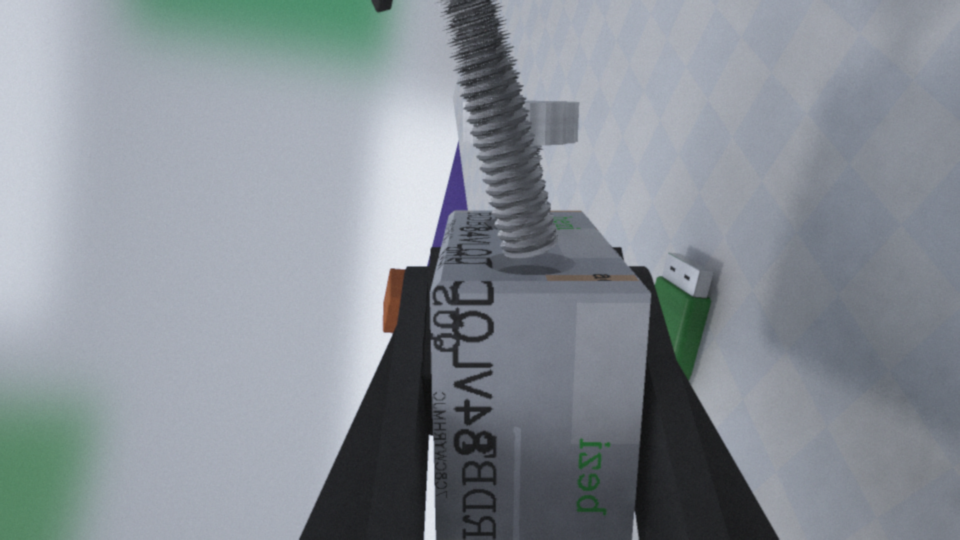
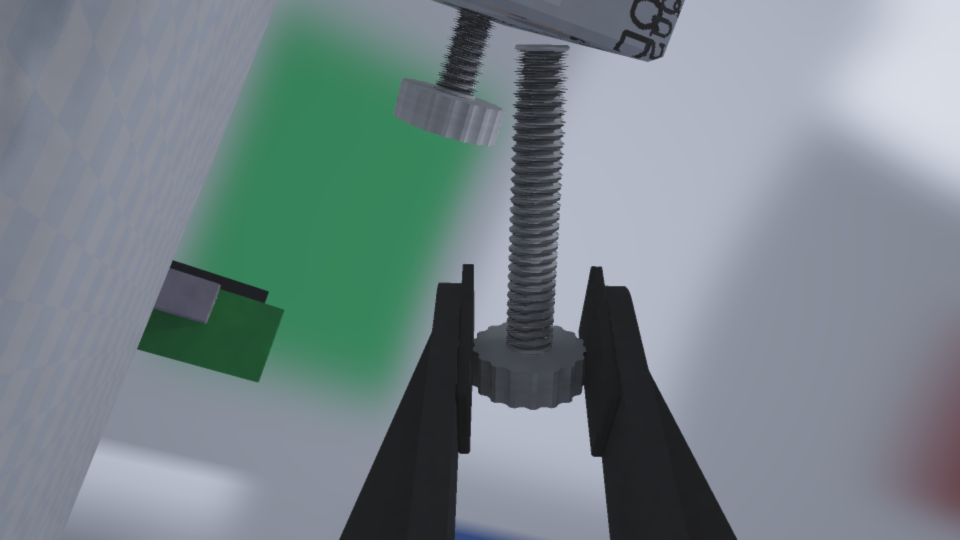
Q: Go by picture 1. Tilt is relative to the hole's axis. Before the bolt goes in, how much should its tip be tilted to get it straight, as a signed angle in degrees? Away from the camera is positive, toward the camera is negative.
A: -8°
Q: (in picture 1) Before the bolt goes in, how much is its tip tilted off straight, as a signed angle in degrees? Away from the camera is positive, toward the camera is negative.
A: +8°
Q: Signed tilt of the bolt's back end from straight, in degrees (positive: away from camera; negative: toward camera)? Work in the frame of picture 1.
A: -8°
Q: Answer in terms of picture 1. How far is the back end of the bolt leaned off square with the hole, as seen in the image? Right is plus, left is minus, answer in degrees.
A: -14°
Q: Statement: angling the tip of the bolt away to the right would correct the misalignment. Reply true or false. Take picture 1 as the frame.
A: false
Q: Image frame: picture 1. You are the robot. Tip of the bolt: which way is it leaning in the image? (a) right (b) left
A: a
